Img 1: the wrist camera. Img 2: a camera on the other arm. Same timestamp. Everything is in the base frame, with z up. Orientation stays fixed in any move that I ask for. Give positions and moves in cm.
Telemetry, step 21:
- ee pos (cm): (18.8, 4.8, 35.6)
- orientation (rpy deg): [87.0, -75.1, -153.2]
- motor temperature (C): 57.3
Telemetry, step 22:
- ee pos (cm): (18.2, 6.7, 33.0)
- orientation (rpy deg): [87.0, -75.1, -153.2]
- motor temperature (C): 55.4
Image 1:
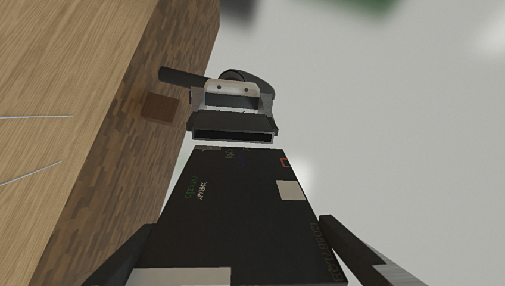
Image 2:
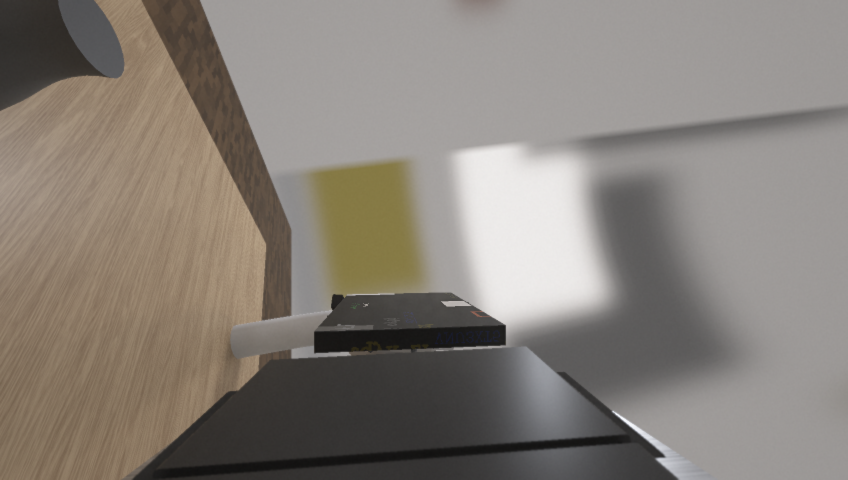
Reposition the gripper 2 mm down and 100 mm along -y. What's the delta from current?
(0.0, -10.0, -0.2)

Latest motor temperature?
55.4 C
